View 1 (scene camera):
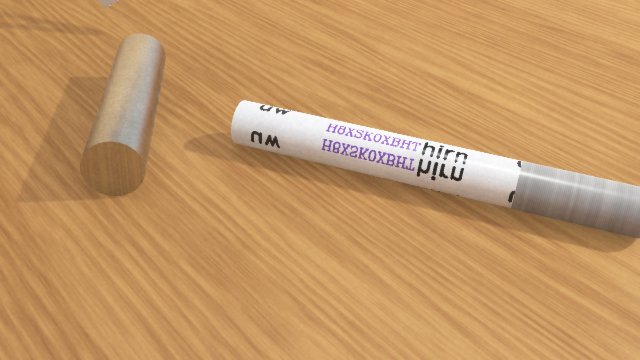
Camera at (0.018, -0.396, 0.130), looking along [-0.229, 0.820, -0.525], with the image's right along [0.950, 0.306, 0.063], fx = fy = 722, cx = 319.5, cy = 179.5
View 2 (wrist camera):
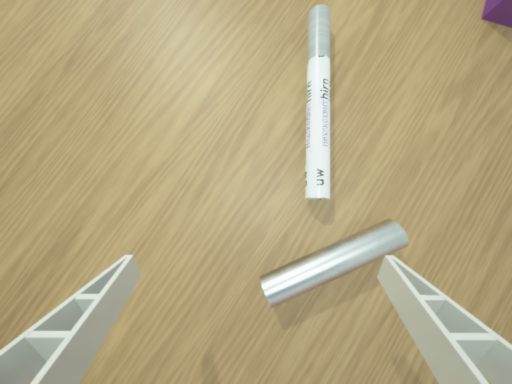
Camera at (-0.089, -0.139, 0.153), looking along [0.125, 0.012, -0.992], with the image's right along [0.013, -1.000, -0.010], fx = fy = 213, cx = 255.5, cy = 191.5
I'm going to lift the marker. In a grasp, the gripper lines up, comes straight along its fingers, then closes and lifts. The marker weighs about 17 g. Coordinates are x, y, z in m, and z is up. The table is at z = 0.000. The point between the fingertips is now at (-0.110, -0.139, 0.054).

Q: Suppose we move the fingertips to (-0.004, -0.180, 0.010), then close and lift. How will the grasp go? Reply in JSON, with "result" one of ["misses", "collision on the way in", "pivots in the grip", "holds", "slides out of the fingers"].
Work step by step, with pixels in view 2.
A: Open fingertips: (241, 100) and (395, 99)
Their height above the table: 0.010 m
Way in: clear.
The fingers overlap it by 0.012 m from their tips.
Width at the pads: 0.015 m
Once gripped, the pads press on it head-on.
Weight: about 17 g
Center of mass: (318, 101)
The pads can hold that.
Answer: {"result": "holds"}
